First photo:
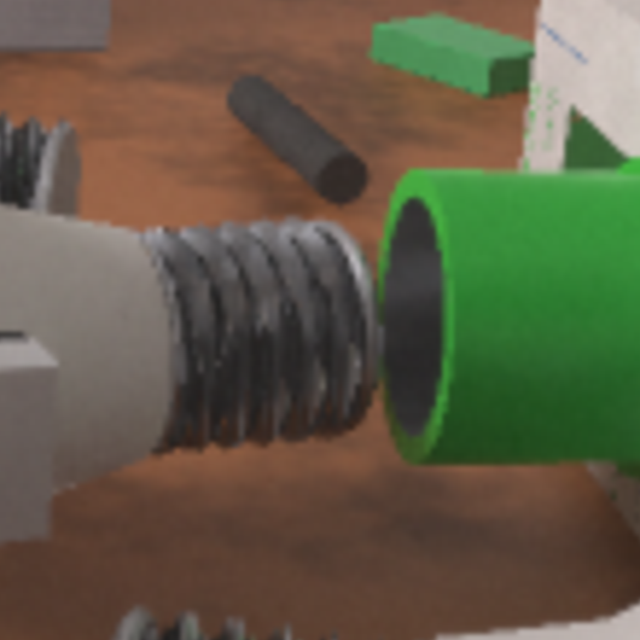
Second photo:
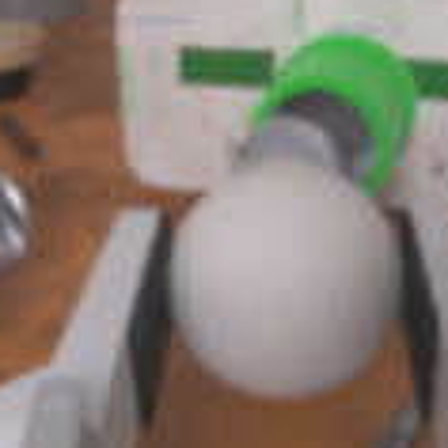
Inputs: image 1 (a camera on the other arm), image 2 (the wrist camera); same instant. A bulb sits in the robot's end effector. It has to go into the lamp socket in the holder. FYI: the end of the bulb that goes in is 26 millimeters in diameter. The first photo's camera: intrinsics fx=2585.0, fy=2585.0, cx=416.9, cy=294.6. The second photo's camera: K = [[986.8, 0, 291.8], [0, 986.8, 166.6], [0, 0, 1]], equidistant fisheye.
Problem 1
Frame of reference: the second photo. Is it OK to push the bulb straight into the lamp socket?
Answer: Not yet. Tilt the bulb's tail end 14° left, pivoting on its leading end. Move the bulb 5.4 mm right and 3.4 mm up in the image. Then guide it straight in.

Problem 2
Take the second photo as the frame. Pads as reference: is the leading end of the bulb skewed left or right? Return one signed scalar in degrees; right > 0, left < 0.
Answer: 0
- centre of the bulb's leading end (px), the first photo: (334, 327)
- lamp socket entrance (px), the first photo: (412, 317)
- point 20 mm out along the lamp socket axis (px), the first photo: (239, 316)
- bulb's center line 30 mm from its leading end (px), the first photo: (91, 347)
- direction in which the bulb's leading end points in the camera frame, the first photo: [0.87, -0.07, 0.48]
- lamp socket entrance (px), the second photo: (318, 145)
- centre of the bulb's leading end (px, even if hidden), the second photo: (287, 168)
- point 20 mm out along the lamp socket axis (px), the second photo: (297, 178)
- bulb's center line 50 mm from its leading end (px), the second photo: (286, 272)
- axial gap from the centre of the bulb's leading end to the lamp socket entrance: 7.6 mm
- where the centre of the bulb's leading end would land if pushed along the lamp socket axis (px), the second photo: (296, 156)
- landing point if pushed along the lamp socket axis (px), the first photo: (398, 327)
